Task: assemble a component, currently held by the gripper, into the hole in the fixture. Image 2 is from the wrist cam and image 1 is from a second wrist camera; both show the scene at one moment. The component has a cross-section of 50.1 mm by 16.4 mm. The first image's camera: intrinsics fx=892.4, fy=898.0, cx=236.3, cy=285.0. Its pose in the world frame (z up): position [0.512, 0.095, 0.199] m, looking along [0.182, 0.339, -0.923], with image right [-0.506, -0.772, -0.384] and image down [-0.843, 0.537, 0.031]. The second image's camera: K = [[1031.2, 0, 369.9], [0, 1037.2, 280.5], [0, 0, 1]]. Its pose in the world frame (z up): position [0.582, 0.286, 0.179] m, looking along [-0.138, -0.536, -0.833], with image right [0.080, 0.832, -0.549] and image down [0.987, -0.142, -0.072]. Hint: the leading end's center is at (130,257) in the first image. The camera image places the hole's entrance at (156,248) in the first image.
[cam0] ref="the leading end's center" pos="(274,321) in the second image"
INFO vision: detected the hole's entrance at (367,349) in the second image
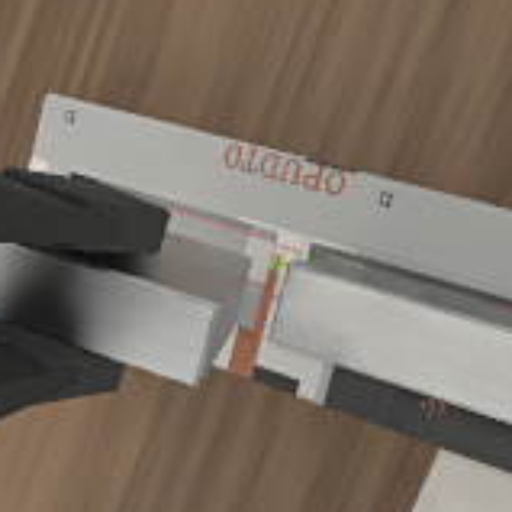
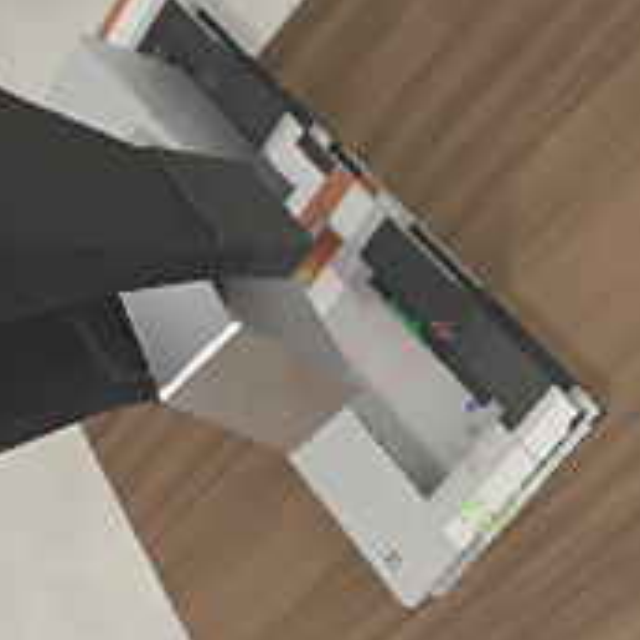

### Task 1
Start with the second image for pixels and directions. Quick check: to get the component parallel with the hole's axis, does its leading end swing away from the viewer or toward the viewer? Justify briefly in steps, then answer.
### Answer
Leading end at (274,321)
10 mm back along its center line: (237,300)
If it were straight, that would be at (237,318)
The difference has a component of 2.3 px away from the viewer
At about 4.48 px/mm, that's 2.3 / 4.48 = 0.5 mm
Its back end leans asin(0.5 / 10) = 3° that way, so its leading end points toward the viewer
=> away
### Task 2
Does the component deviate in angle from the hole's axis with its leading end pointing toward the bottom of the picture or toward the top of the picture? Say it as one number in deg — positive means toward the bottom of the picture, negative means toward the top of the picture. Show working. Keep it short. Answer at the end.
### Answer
Leading end at (274,321)
10 mm back along its center line: (237,300)
If it were straight, that would be at (237,318)
The difference has a component of 18.0 px toward the top of the picture
At about 5.9 px/mm, that's 18.0 / 5.9 = 3.1 mm
Its back end leans asin(3.1 / 10) = 18° that way, so its leading end points toward the bottom of the picture
=> 18
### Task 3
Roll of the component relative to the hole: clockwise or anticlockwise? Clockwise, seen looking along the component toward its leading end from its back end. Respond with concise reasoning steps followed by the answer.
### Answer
Across its leading end, its midline runs from (245,348) to (303,293)
Matched to the hole, that would run from (246,350) to (301,291)
So it's rolled about 4° clockwise
=> clockwise
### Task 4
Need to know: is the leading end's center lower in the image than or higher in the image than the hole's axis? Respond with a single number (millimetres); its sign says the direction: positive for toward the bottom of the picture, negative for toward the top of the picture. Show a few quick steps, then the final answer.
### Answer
Leading end at (274,321), hole at (367,349)
Gap along the axis ≈ 23.4 mm
Pushed straight in, it lands at (348,325)
Its miss has a component of 23.1 px toward the top of the picture
Scale that way ≈ 5.15 px/mm
Offset = 23.1 / 5.15 = 4.5 mm
=> -4.5
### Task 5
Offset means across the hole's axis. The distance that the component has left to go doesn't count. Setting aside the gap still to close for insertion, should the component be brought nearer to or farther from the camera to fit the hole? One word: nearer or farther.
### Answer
nearer
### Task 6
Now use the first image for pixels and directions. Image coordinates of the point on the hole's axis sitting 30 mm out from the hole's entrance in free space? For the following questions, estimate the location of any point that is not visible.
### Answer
(87,247)
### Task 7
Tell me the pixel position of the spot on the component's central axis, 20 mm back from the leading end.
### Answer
(97,284)
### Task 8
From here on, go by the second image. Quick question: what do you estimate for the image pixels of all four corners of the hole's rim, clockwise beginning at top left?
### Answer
(315,212), (501,411), (424,501), (254,298)
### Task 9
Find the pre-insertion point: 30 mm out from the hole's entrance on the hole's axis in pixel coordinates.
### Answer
(270,347)
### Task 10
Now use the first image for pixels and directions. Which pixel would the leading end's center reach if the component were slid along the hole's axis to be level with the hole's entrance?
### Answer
(180,256)
